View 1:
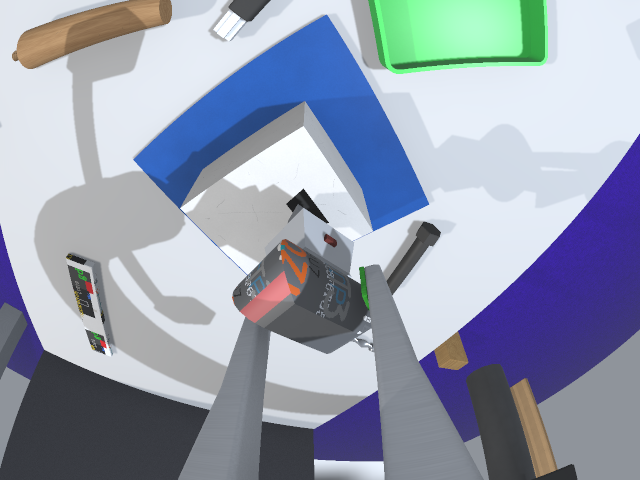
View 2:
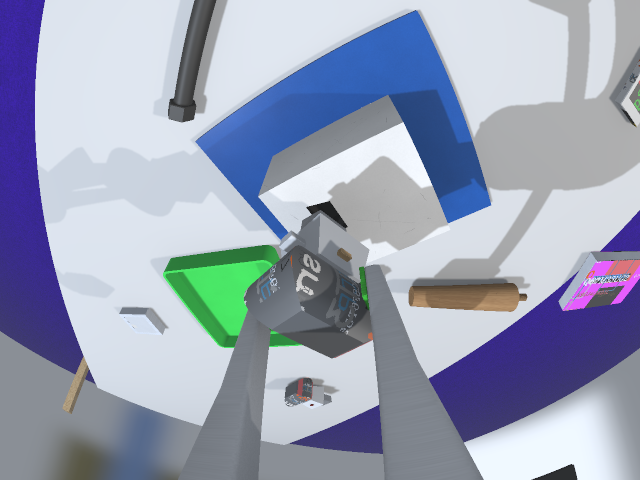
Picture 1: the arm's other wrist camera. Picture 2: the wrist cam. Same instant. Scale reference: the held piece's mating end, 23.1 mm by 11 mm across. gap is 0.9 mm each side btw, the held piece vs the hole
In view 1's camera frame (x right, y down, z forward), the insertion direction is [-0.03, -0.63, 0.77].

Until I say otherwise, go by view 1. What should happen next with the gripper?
Roll the held piece 17.5° clockwise, as seen from its rear end. Shift the held piece 1.1 mm left and 1.5 mm toward the camera. Then push it straight in.
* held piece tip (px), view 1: x=308, y=222
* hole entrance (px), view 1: x=306, y=211
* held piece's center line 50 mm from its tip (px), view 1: x=311, y=297
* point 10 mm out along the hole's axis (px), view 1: x=306, y=222
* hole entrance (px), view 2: x=328, y=219
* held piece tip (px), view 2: x=326, y=225
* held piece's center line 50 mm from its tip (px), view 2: x=320, y=302
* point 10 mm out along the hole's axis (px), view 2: x=328, y=230
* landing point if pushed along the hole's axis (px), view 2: x=326, y=216
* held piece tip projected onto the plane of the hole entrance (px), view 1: x=308, y=214
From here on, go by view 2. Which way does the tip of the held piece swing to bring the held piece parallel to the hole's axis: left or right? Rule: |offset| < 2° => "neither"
neither
